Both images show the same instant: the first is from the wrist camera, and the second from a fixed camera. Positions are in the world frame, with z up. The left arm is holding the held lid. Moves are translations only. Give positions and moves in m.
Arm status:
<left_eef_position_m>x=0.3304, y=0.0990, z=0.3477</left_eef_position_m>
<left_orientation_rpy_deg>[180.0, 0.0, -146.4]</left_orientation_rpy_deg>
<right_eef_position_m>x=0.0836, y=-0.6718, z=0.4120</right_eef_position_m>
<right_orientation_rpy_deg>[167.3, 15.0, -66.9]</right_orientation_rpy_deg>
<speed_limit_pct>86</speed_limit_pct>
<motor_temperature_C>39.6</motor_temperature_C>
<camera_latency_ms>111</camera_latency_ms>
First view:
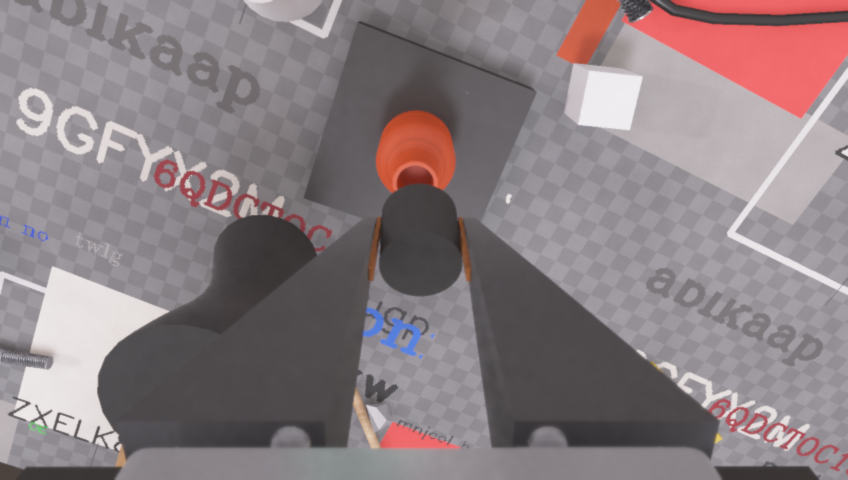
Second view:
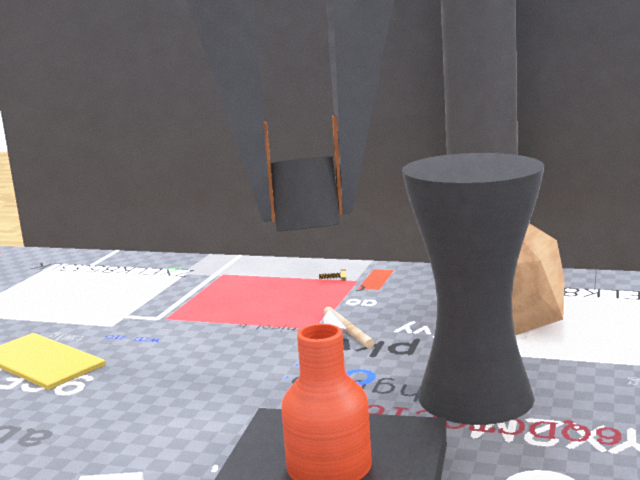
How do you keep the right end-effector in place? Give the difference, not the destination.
x=0.0000, y=0.0000, z=0.0000

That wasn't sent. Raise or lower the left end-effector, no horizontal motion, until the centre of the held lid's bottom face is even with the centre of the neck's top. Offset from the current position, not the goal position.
x=0.0000, y=0.0000, z=-0.0439
